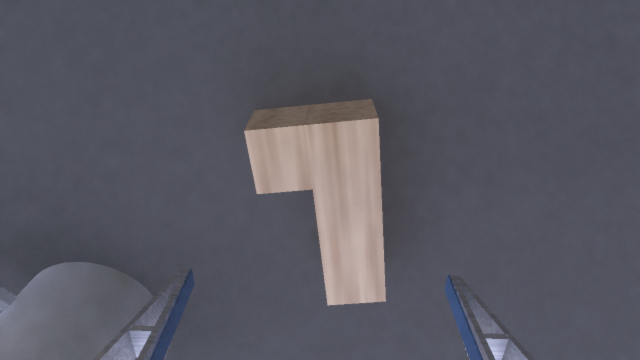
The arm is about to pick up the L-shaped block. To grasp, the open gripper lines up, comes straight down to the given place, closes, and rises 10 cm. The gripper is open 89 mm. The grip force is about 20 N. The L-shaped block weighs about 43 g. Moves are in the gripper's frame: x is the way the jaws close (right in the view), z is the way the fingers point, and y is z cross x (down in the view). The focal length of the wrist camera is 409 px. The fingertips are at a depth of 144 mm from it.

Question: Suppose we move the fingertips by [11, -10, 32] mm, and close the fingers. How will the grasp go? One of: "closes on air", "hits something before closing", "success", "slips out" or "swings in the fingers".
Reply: success

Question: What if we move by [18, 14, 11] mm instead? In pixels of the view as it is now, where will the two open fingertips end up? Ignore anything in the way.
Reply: [251, 286] and [478, 291]

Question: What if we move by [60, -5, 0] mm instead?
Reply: [363, 269] and [621, 275]

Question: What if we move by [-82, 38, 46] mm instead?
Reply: [65, 269] and [244, 273]

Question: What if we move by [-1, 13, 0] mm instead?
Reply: [196, 304] and [438, 310]
